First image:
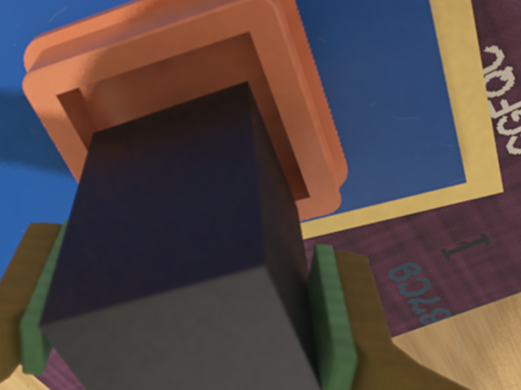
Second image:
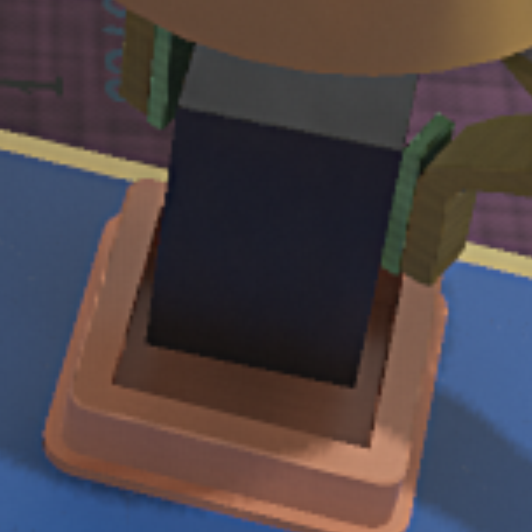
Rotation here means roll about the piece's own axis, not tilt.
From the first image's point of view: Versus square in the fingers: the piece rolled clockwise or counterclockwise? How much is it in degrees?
25.6° counterclockwise

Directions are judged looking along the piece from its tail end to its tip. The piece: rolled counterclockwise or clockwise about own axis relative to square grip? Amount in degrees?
25.6° counterclockwise

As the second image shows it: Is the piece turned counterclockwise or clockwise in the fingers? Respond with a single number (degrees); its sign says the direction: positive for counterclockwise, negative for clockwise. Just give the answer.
25.6
